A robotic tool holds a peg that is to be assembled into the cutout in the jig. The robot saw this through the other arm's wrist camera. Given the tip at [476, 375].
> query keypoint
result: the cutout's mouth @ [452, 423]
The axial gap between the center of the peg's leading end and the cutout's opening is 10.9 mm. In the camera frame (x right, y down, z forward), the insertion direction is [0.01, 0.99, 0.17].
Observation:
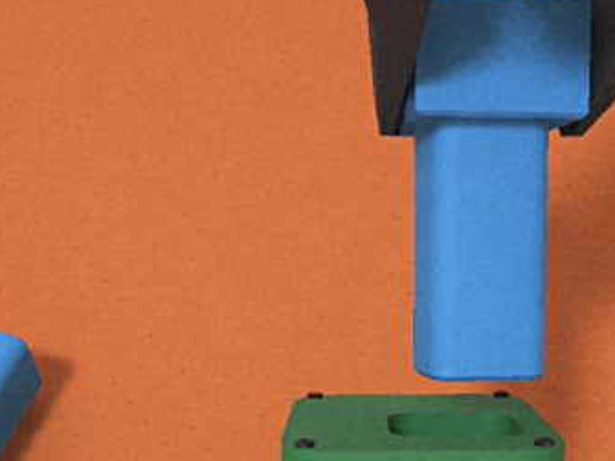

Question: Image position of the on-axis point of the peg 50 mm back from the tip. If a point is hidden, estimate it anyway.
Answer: [479, 158]
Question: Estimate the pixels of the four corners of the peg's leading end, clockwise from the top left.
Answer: [414, 371], [511, 370], [543, 380], [437, 382]
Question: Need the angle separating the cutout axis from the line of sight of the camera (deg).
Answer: 79.3°
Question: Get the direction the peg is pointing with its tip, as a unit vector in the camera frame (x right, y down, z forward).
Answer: [0.00, 0.99, 0.13]
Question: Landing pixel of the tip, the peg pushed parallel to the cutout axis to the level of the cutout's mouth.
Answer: [476, 421]
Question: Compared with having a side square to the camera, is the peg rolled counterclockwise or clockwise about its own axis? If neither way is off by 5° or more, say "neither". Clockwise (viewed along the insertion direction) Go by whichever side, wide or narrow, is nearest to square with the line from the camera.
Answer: Counterclockwise
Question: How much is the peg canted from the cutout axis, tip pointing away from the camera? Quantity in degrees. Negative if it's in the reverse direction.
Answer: -2.3
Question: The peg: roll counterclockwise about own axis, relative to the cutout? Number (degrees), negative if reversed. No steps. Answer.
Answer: 8.5
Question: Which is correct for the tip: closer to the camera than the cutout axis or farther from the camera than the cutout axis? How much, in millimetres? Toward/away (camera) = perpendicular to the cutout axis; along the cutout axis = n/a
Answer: Can't tell exactly from this view: probably between 2.0 mm closer and 8.0 mm farther. I'd look again from closer, or from another side.
